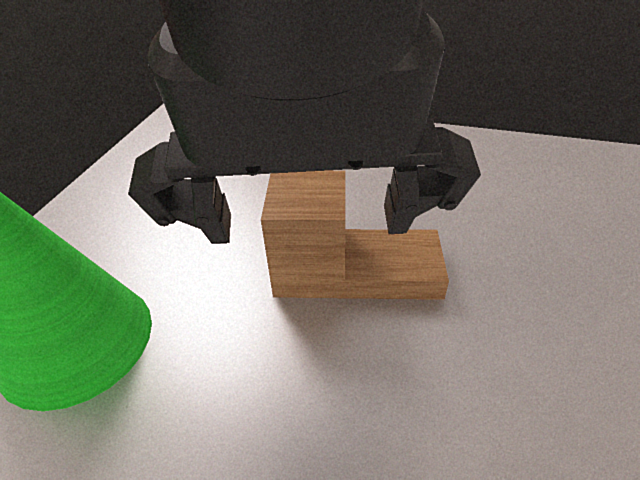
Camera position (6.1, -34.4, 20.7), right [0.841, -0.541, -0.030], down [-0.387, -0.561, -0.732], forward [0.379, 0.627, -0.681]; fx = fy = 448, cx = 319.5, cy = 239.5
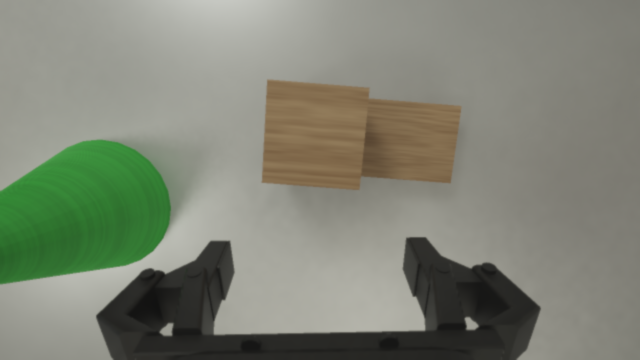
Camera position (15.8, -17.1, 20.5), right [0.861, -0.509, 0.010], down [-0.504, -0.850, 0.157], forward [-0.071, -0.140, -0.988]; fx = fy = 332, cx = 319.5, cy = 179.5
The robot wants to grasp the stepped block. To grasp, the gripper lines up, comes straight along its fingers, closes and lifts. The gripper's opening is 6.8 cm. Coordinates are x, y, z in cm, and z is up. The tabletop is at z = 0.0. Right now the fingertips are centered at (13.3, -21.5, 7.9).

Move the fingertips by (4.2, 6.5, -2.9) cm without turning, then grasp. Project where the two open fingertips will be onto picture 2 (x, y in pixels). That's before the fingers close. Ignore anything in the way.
(247, 66) and (400, 64)

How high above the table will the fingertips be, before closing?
5.0 cm

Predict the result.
It slips out as the fingers close.

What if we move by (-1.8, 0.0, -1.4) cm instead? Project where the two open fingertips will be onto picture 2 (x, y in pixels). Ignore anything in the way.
(205, 264) and (359, 262)

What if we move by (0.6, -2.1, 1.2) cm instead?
(270, 306) and (454, 303)

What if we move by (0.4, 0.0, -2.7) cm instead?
(253, 231) and (396, 228)

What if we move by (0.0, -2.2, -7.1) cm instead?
(281, 241) and (391, 239)

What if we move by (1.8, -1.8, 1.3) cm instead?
(293, 286) and (481, 282)

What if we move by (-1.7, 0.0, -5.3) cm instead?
(230, 234) and (352, 232)
